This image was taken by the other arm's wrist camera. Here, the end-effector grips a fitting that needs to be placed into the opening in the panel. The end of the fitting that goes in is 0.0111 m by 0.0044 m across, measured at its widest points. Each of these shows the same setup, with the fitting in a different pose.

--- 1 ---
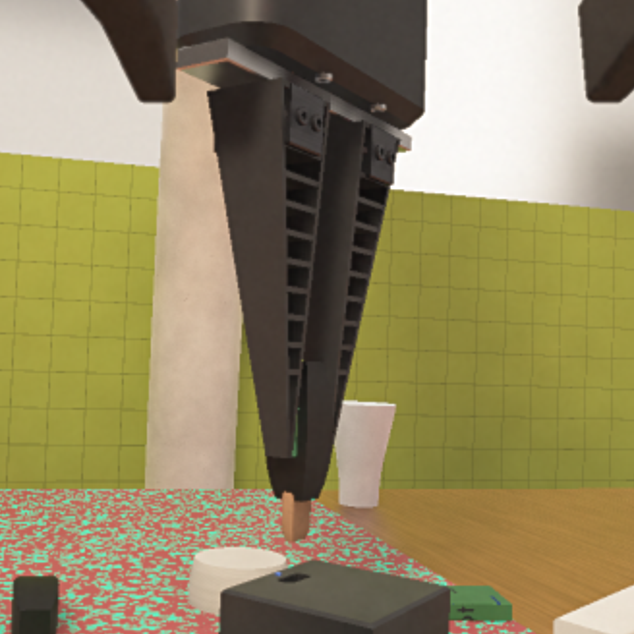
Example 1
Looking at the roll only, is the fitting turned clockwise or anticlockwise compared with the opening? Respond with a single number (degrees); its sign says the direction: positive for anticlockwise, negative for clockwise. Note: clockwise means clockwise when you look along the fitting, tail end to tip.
0

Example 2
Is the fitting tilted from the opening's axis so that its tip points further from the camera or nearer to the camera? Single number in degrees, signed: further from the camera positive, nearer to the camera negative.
0

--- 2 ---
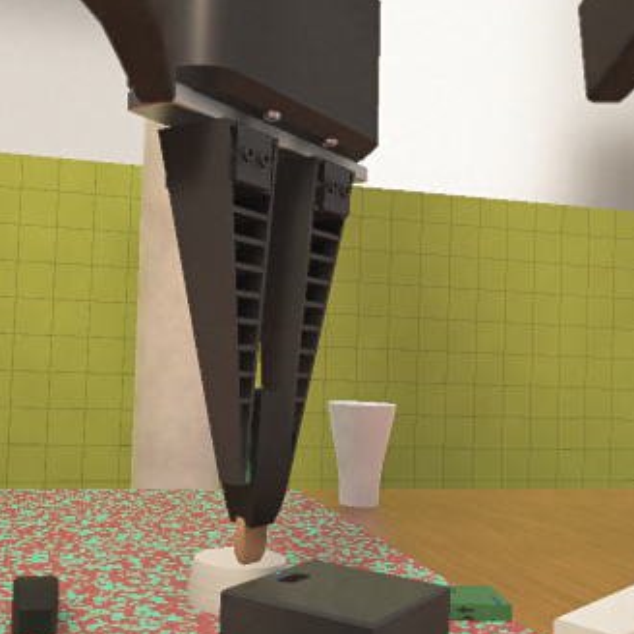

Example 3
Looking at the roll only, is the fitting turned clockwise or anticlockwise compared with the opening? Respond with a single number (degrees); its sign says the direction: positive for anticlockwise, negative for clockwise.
-10

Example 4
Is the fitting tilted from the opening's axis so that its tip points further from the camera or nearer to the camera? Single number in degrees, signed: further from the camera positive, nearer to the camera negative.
4

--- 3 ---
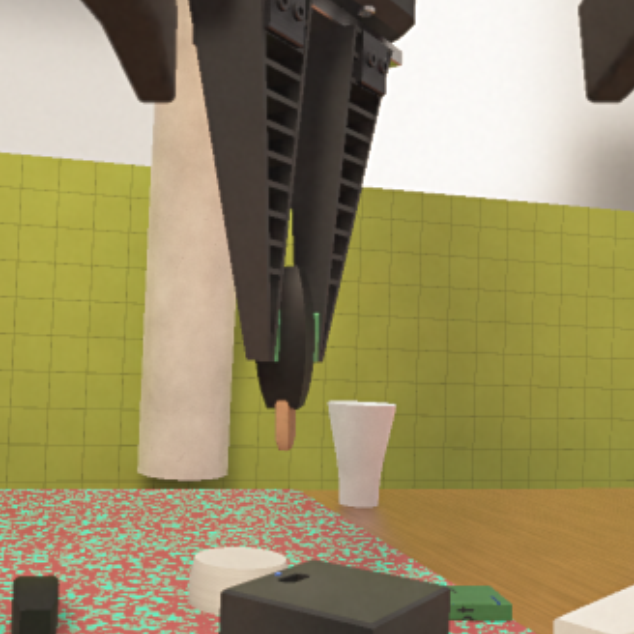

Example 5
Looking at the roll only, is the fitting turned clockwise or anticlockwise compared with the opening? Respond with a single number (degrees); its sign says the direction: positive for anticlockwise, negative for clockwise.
21

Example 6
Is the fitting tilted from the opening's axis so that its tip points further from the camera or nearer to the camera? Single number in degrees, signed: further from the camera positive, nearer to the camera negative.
4

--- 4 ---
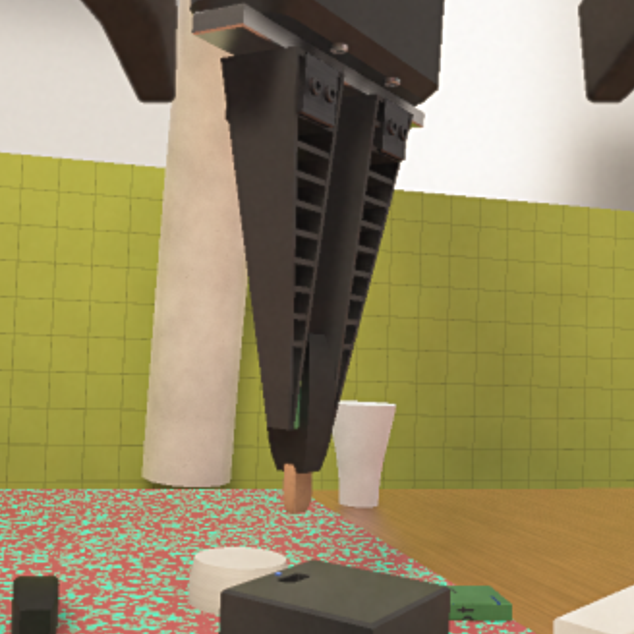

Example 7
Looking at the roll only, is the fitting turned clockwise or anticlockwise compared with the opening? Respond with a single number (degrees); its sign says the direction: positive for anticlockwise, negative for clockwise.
0

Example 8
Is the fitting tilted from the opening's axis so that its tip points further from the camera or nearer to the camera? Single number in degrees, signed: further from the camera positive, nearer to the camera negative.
0

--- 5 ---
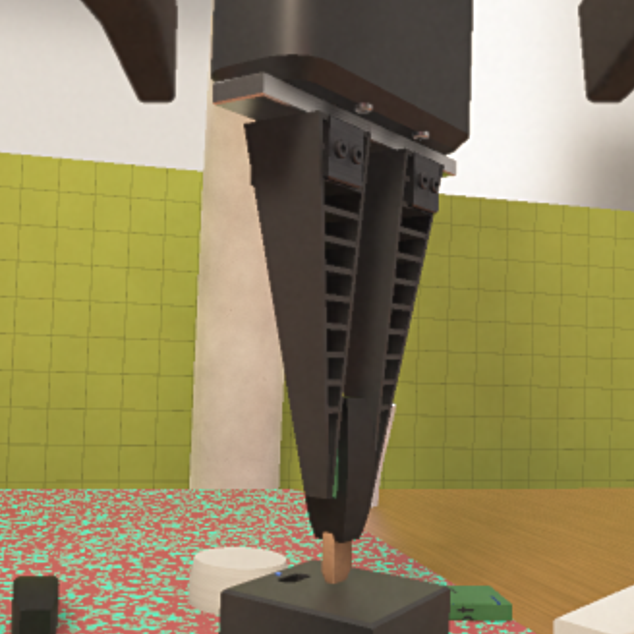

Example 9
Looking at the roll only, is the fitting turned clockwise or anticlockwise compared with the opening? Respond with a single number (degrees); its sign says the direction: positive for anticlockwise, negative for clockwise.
-3

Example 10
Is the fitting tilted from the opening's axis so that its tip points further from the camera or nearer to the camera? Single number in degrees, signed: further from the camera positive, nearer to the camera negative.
0

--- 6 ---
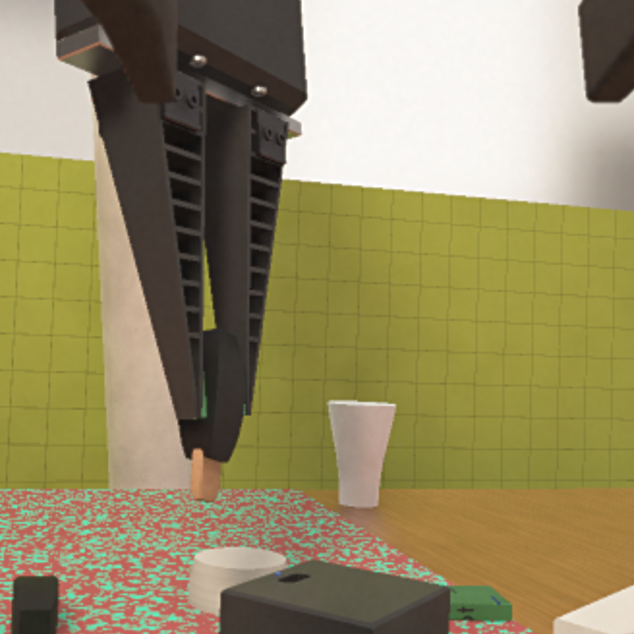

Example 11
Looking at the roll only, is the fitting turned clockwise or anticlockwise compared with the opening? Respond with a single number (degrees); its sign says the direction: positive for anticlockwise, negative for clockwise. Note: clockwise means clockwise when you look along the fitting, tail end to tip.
1

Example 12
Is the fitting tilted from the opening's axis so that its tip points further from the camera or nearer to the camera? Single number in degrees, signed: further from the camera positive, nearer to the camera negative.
-18

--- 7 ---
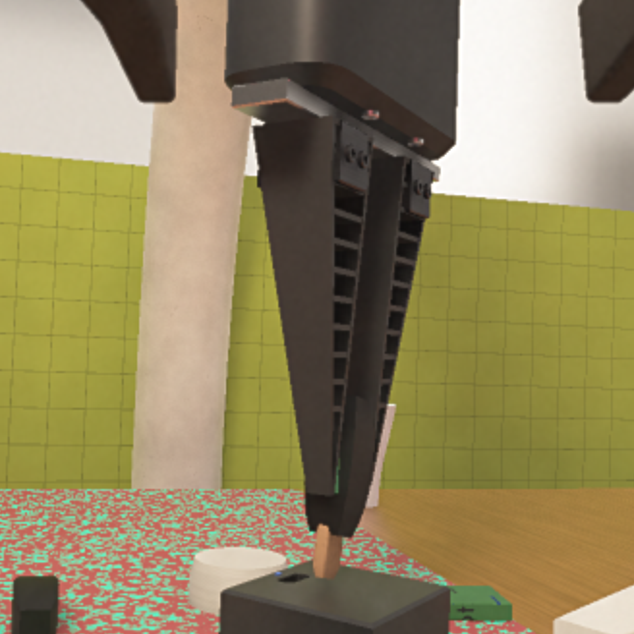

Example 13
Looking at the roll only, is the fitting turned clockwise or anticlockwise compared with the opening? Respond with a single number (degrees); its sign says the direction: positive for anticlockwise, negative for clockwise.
3

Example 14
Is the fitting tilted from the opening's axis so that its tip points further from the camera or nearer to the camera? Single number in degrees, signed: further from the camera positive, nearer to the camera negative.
-12
